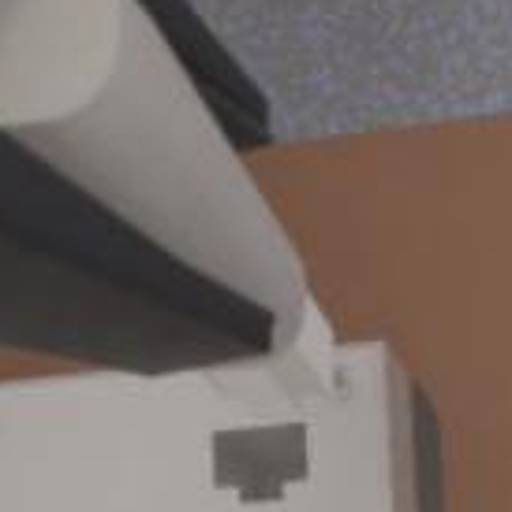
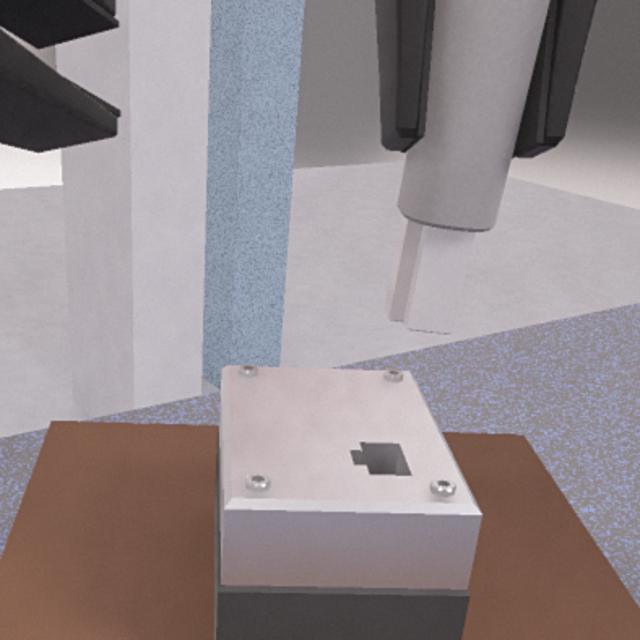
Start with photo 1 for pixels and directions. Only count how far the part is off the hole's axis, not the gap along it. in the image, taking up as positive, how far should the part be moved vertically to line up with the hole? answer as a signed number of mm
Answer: -0.8 mm
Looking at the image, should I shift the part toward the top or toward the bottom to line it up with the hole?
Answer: Shift it toward the bottom of the image.
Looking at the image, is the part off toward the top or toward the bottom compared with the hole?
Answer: It's off toward the top of the image.
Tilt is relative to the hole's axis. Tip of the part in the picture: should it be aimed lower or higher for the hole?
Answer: higher
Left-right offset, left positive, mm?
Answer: -11.9 mm
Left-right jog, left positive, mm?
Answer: 11.9 mm
